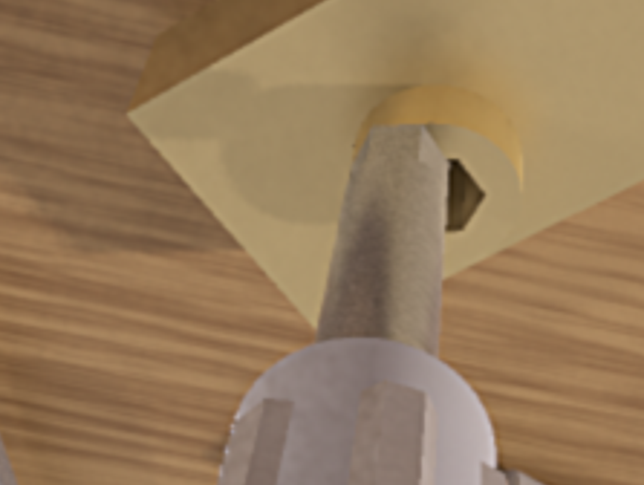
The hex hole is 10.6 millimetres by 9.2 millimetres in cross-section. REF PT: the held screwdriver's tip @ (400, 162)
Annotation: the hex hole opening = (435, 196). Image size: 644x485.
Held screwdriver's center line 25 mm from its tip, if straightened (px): (382, 323)
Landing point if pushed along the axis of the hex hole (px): (401, 148)
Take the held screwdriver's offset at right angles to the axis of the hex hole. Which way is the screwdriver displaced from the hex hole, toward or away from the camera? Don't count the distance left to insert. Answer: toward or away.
toward
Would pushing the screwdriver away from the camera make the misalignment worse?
No
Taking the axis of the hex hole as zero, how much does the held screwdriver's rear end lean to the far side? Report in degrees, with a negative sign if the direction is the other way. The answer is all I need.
-12
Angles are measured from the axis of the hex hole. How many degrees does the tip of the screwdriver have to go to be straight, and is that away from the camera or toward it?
12°, toward the camera
